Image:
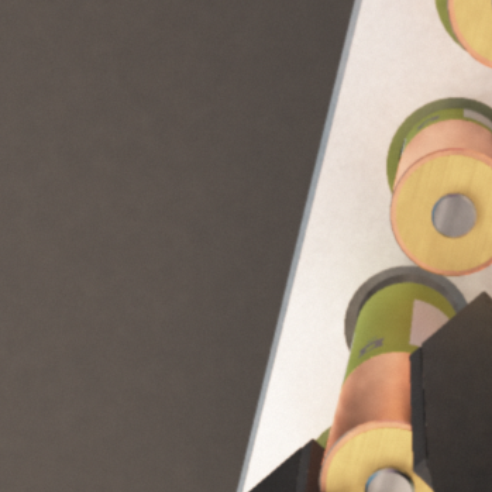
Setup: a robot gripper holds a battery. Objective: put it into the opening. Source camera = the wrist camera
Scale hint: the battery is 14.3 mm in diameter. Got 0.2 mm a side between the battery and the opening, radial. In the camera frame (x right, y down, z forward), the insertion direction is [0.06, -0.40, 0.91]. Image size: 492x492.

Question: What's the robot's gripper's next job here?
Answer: It's lined up and straight, so slide it straight in.

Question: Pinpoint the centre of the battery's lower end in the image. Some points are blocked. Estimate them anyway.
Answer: (408, 332)

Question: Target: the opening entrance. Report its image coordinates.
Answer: (408, 328)

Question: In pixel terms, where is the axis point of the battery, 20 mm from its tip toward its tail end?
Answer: (402, 382)

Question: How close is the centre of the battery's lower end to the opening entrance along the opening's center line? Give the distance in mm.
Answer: 1 mm

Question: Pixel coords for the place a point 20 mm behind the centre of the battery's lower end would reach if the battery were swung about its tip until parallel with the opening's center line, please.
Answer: (402, 383)

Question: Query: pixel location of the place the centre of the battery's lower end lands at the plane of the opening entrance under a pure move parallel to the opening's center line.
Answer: (408, 329)
